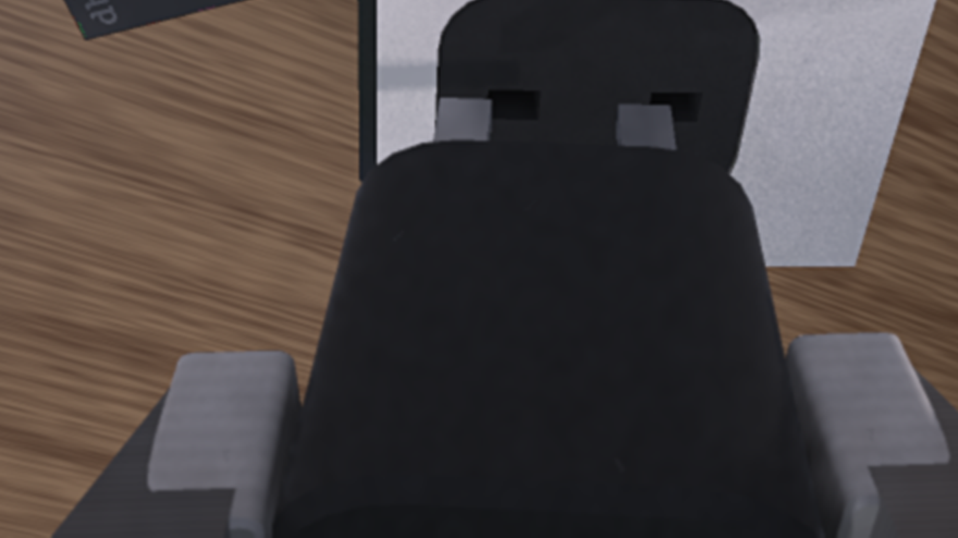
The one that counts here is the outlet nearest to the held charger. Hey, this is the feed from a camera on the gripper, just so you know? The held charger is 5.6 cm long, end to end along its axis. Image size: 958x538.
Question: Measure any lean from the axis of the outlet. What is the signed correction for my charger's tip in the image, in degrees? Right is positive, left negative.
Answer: -8°
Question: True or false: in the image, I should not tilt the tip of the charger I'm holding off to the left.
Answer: False
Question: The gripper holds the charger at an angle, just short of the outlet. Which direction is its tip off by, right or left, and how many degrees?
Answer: Right, 8 degrees
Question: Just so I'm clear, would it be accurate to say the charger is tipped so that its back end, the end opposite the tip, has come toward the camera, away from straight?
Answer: No
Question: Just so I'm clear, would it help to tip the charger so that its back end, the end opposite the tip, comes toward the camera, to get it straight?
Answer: Yes
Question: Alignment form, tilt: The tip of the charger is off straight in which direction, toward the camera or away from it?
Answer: The tip is off straight by 4° toward the camera.
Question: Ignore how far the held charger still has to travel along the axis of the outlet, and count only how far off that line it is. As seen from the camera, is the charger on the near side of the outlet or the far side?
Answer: near
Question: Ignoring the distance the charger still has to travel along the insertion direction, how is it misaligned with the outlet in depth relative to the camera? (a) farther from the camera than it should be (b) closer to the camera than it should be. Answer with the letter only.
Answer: b
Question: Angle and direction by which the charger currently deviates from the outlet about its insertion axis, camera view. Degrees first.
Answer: 4° counterclockwise
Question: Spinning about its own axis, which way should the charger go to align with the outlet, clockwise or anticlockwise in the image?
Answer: It should go clockwise.
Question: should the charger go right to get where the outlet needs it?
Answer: yes
